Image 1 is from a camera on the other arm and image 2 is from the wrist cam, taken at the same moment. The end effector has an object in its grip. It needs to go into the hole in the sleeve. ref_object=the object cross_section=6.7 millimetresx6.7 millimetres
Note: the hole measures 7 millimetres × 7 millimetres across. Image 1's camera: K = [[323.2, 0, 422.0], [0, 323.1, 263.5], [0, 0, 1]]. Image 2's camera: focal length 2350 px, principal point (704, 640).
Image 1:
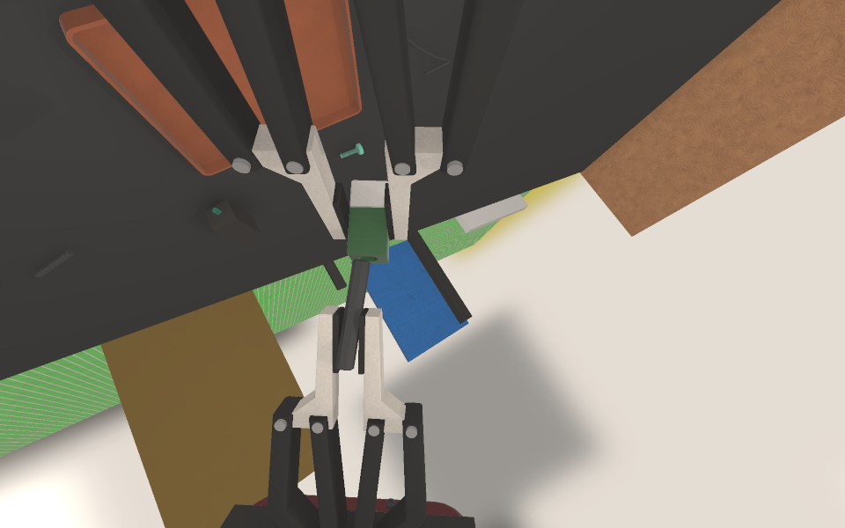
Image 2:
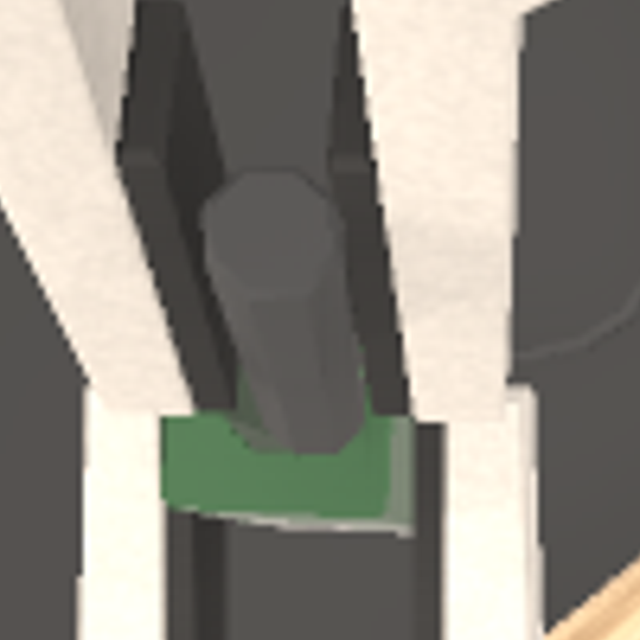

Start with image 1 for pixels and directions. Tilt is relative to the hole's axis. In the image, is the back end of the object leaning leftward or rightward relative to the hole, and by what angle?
Leftward, 6°

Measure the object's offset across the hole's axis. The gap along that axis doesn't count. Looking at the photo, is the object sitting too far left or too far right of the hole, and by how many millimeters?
Too far left, 2.7 mm

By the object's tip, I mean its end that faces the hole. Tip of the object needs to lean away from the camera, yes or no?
Yes

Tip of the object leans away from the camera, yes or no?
No
